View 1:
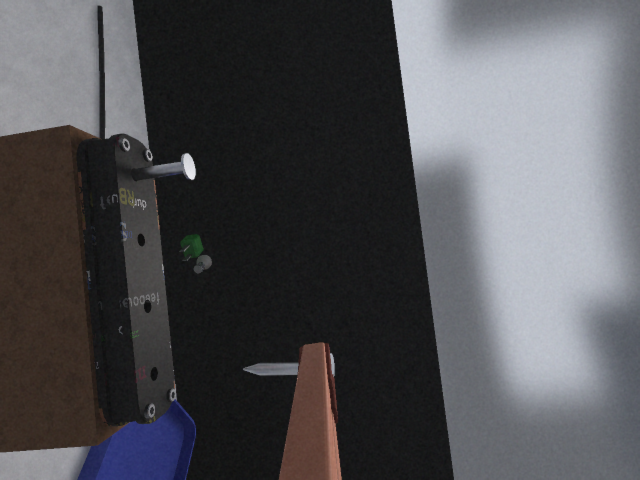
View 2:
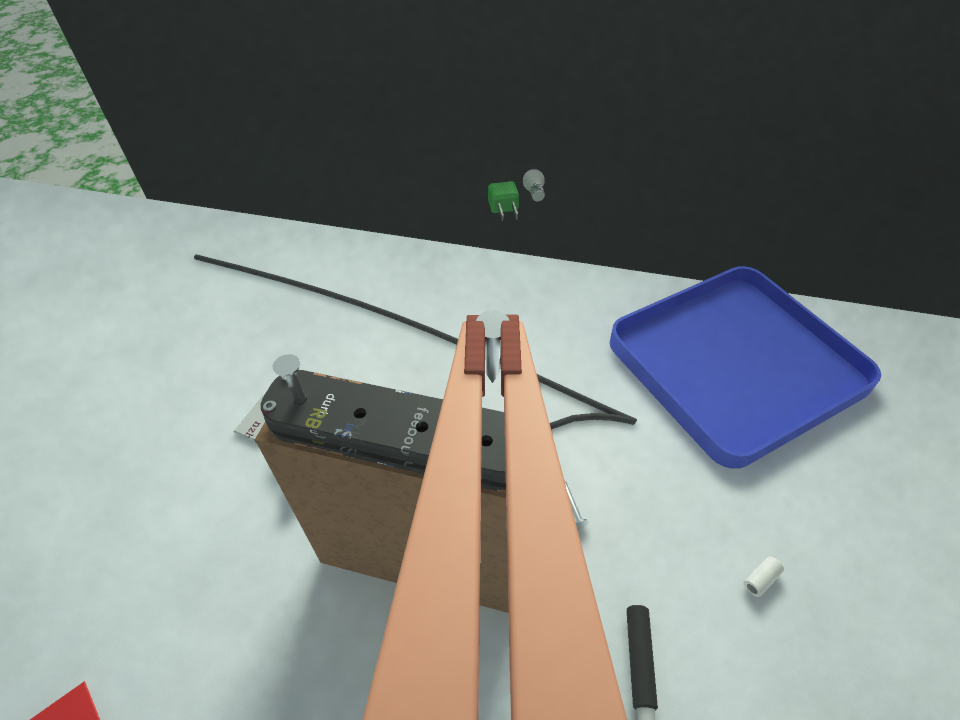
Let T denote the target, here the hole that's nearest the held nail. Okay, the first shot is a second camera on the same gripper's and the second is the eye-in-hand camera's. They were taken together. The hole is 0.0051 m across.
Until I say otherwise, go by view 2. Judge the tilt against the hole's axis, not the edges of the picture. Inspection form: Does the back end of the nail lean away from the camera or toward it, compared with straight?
The back end leans 8° toward the camera.
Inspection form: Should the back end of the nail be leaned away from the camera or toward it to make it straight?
The back end should be leaned 8° away from the camera.
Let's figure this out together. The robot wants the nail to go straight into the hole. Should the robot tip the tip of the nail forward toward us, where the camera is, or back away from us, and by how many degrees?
Forward toward us, 8 degrees.
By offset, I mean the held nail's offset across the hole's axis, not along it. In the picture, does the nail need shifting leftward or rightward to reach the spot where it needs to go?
It needs shifting leftward.
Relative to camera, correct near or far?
Near
